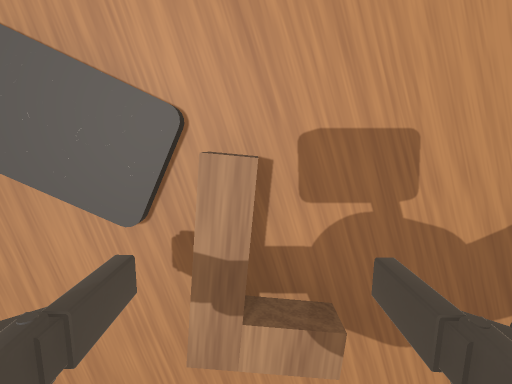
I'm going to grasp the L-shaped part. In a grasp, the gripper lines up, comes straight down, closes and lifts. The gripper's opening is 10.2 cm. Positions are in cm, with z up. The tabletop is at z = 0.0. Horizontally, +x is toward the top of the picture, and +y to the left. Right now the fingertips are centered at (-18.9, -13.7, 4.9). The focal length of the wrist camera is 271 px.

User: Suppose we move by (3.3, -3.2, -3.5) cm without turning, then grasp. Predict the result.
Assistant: A finger hits the L-shaped part on the way in.
